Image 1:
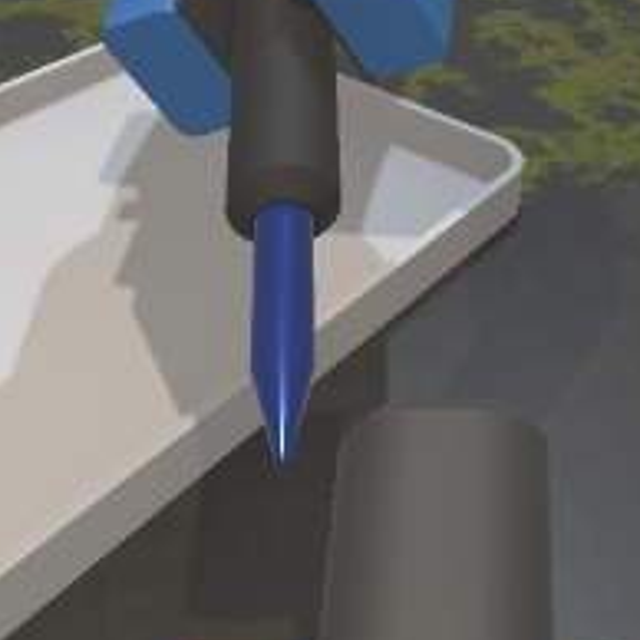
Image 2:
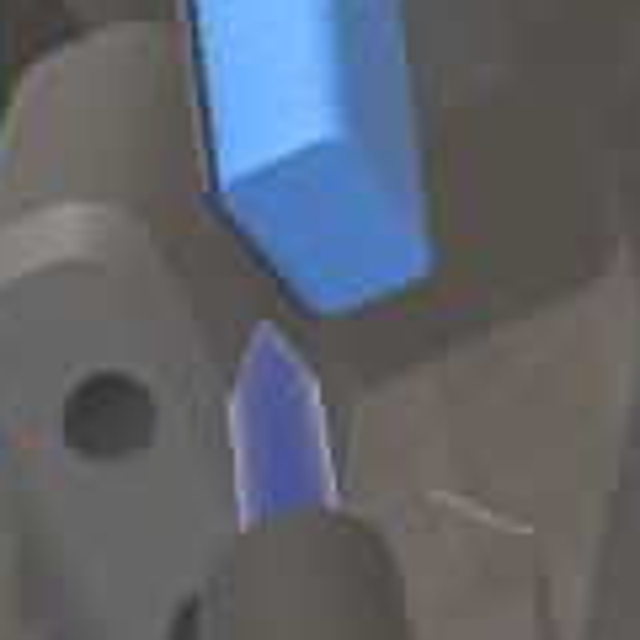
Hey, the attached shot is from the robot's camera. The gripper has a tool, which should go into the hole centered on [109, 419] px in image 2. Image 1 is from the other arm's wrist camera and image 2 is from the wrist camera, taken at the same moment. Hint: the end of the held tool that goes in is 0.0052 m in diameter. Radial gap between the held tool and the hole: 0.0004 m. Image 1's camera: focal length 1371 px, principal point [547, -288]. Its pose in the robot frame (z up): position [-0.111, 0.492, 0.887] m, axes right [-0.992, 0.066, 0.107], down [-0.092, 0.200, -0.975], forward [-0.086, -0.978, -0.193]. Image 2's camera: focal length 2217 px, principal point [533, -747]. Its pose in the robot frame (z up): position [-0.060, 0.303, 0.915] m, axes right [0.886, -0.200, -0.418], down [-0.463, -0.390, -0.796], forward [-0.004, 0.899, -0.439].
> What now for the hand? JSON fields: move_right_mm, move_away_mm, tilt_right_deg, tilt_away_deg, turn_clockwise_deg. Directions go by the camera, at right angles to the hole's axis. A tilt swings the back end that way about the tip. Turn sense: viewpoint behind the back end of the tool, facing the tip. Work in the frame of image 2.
{"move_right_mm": -8.2, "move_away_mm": 7.5, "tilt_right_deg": -9, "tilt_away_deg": 1, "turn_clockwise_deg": 0}
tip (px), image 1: [282, 464]
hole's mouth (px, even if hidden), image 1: [431, 479]
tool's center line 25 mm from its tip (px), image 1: [283, 201]
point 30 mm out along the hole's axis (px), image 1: [446, 157]
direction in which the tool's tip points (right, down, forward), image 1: [0.16, 0.47, -0.87]
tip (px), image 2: [265, 327]
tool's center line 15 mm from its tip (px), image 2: [285, 484]
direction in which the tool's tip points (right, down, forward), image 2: [-0.19, -0.09, 0.98]
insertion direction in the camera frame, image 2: [-0.04, -0.09, 1.00]
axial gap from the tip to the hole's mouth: 0 mm
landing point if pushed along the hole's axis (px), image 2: [265, 325]
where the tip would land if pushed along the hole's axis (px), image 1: [282, 467]
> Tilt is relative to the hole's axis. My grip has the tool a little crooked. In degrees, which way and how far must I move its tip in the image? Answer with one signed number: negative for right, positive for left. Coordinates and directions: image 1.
7°
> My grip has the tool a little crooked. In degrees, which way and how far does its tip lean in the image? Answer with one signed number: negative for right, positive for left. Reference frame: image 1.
-7°
